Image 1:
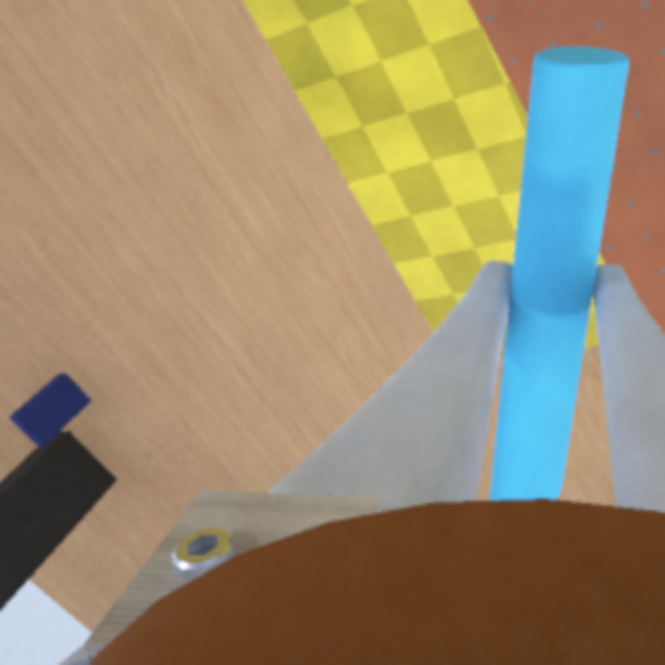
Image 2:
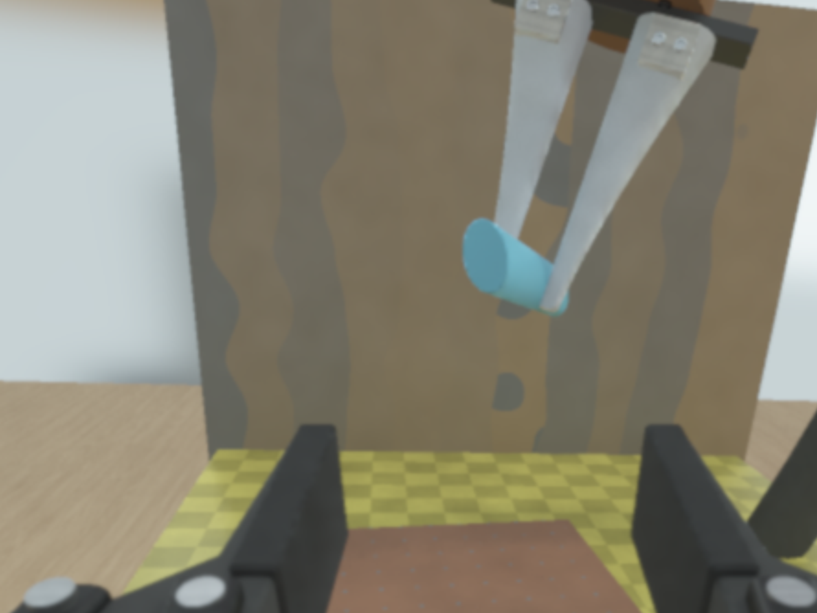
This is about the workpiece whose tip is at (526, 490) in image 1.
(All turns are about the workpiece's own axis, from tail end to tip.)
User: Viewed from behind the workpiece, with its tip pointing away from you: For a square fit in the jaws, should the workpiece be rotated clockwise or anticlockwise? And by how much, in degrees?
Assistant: 31 deg anticlockwise
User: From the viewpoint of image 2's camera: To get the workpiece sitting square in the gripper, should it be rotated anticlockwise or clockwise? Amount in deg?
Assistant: 31 deg clockwise
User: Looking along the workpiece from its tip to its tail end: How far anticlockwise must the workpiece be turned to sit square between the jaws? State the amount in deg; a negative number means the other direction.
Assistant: -31
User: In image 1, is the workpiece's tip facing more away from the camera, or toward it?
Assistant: Away
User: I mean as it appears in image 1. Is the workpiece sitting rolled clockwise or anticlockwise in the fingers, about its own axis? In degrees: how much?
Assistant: 31 deg clockwise
